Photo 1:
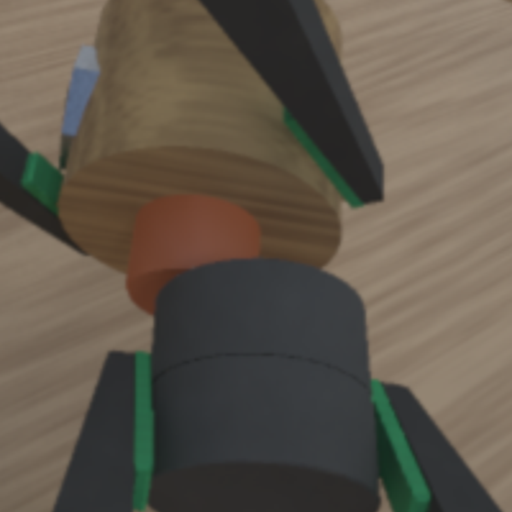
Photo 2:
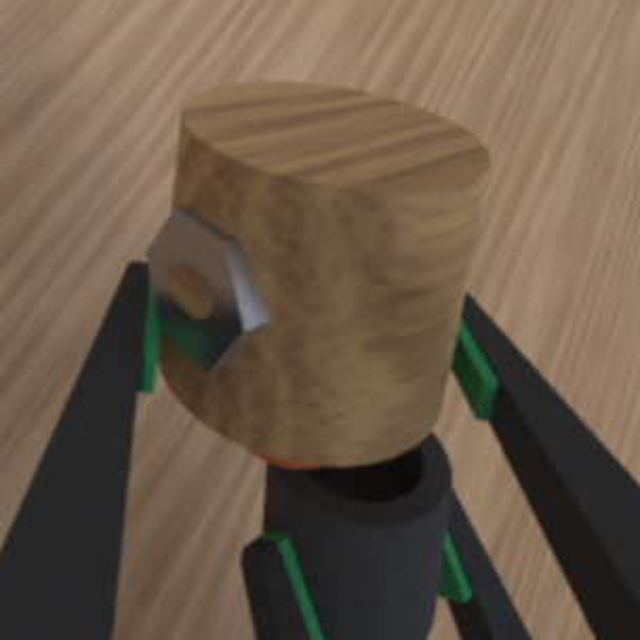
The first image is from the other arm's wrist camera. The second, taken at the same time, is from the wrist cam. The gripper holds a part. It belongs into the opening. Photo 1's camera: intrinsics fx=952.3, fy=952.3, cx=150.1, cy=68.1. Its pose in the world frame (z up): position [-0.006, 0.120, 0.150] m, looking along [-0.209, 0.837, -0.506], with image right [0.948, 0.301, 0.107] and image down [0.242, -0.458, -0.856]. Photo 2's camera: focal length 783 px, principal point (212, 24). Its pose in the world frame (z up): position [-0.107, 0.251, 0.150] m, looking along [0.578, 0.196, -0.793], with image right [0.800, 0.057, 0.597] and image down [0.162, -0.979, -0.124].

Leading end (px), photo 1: (189, 298)
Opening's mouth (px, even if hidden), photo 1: (258, 309)
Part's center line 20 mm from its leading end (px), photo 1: (203, 177)
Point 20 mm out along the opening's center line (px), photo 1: (258, 181)
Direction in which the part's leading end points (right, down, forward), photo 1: [-0.13, 0.77, -0.63]
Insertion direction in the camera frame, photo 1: [-0.07, 0.75, -0.66]
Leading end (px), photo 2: (287, 424)
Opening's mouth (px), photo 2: (358, 450)
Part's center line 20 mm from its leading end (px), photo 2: (305, 302)
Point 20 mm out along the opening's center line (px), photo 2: (370, 331)
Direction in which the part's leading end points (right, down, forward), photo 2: [-0.11, 0.97, 0.21]
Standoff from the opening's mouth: 4.0 mm
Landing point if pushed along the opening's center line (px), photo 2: (285, 447)
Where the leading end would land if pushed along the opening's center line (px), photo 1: (188, 325)
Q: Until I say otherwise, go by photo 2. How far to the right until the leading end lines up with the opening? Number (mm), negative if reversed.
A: 10.7
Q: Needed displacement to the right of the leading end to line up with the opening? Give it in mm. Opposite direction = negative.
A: 10.7
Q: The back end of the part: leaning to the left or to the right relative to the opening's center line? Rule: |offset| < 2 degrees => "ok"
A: Right
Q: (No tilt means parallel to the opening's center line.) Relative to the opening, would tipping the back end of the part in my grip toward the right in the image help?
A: No
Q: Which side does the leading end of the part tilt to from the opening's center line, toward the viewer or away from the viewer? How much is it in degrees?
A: 1 degree toward
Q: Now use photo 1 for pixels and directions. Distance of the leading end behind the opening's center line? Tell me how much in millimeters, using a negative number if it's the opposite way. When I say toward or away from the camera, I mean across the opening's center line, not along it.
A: 5.6
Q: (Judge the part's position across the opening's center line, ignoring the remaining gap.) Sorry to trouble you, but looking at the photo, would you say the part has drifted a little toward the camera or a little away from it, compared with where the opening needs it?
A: away
